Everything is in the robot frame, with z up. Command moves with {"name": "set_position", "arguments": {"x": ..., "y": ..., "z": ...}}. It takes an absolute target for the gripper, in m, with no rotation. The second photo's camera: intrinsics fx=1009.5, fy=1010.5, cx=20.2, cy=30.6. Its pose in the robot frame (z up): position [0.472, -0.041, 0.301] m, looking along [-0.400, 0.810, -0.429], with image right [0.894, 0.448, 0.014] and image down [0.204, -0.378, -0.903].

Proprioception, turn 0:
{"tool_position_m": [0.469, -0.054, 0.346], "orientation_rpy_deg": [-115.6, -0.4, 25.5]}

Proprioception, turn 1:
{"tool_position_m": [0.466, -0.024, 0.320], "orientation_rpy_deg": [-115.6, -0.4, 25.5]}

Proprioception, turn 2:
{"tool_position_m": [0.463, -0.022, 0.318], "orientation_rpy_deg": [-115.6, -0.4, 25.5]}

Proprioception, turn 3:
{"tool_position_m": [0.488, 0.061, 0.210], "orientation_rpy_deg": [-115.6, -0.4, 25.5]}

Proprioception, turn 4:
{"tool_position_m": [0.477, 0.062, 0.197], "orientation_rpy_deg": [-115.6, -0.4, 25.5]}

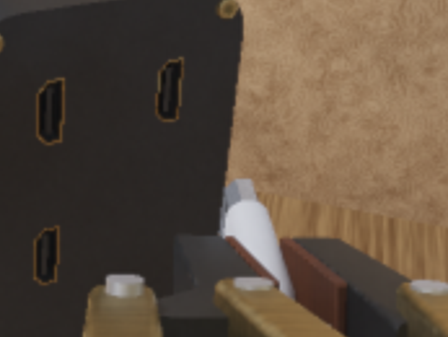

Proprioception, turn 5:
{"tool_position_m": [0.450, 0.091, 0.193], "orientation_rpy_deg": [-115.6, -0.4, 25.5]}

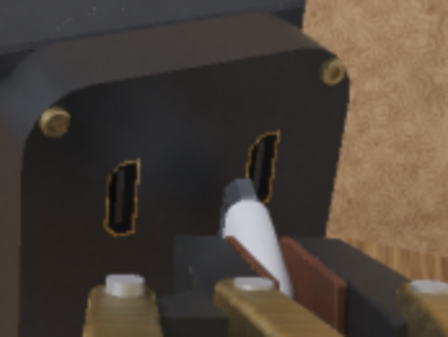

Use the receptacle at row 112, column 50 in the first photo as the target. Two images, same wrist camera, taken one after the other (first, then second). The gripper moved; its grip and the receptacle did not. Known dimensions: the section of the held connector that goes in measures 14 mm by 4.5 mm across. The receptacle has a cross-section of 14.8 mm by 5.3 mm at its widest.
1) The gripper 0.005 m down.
{"name": "set_position", "arguments": {"x": 0.450, "y": 0.091, "z": 0.188}}
